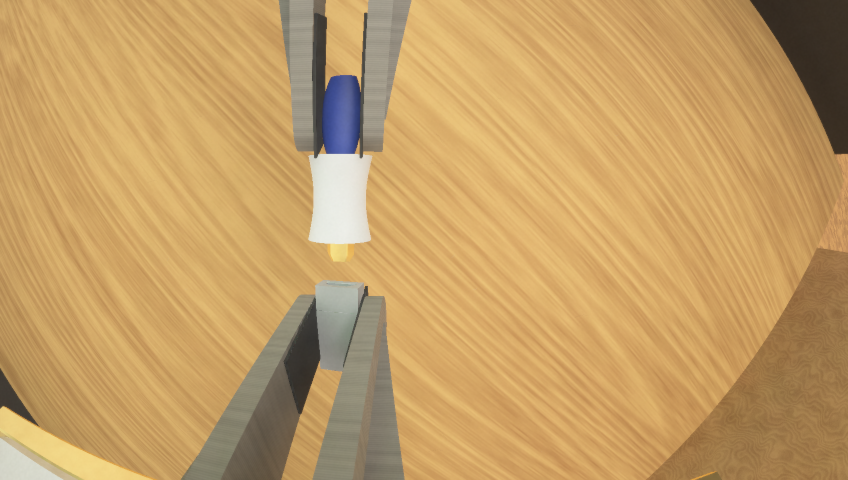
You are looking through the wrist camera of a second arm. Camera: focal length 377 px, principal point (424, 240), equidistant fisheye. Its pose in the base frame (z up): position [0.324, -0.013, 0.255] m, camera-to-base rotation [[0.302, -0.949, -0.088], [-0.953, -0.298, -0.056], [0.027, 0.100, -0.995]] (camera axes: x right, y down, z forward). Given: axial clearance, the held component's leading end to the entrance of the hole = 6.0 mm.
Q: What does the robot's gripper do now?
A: It's lined up and straight, so slide it straight in.
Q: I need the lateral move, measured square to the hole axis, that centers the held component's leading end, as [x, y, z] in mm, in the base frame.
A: [0.0, 0.1, 0.3]
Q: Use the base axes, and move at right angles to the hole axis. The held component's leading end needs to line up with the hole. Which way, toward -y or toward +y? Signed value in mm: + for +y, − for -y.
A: 0
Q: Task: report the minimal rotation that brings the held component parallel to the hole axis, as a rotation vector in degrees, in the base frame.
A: [0, 0, 0]
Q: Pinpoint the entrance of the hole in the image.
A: (339, 284)
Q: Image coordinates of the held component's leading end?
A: (339, 261)
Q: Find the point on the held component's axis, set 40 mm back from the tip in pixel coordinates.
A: (342, 103)
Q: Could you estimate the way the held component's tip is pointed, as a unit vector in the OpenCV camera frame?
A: [-0.03, 0.99, 0.15]
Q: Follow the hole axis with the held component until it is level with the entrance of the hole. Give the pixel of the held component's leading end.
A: (340, 283)
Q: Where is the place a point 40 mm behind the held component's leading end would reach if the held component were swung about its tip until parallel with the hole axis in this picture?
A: (342, 103)
